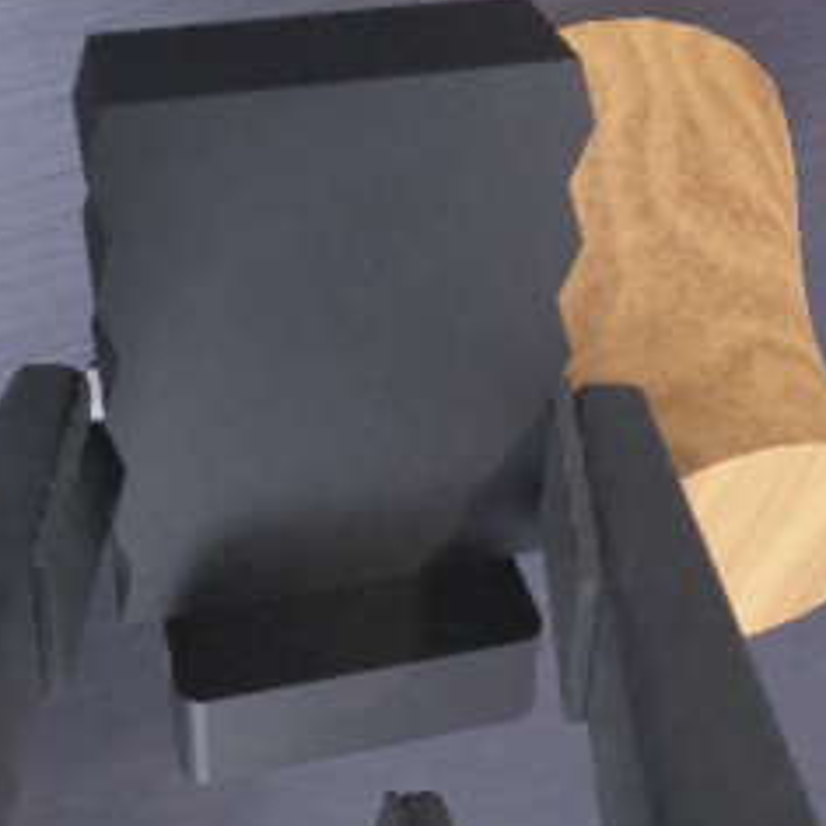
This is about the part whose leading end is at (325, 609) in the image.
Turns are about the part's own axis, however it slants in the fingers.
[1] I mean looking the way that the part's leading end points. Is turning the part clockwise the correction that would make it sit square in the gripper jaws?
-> Yes
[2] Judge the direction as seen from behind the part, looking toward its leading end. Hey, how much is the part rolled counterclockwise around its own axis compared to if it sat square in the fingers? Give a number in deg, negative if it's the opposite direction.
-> 16
